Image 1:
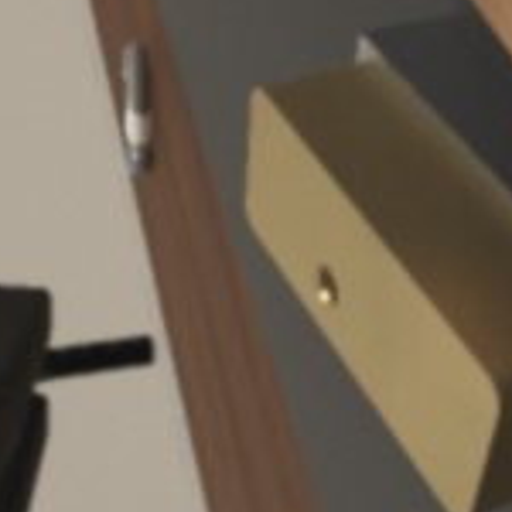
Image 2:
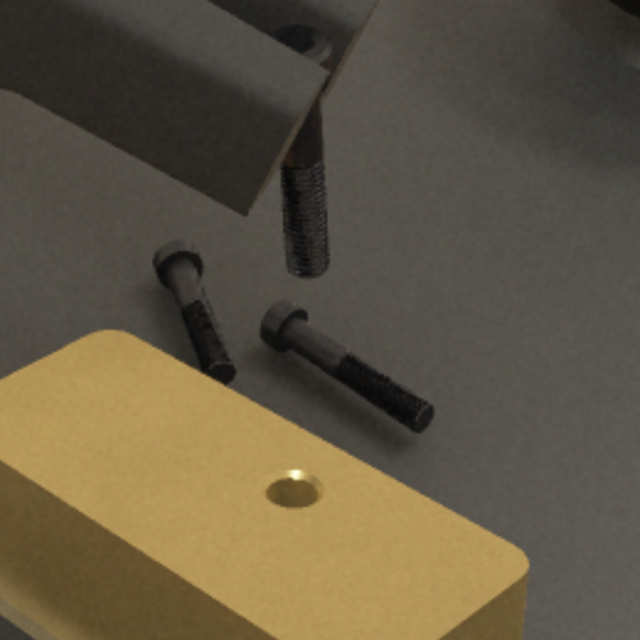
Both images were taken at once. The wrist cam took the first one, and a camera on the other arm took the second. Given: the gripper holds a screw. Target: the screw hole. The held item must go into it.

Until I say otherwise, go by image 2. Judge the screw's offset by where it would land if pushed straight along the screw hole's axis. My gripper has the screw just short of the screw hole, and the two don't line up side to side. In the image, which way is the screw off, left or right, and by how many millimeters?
Right, 1 mm
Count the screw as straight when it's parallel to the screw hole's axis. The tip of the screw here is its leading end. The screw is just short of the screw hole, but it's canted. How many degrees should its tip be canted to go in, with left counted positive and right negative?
+4°
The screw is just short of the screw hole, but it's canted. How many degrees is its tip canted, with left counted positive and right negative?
-4°
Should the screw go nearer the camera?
Yes
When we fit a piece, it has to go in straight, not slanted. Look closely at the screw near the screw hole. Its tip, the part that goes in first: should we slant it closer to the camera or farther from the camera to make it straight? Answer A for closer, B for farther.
A
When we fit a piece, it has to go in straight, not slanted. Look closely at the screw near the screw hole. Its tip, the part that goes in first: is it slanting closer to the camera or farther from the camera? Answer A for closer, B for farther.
B
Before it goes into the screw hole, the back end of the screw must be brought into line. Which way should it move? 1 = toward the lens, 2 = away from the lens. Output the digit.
2
